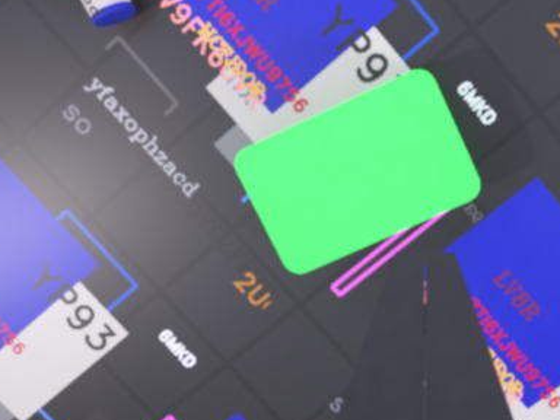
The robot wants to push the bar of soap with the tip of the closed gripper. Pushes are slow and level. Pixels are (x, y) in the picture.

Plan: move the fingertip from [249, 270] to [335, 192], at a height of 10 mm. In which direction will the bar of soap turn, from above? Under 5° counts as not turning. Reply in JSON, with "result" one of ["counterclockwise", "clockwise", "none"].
{"result": "none"}
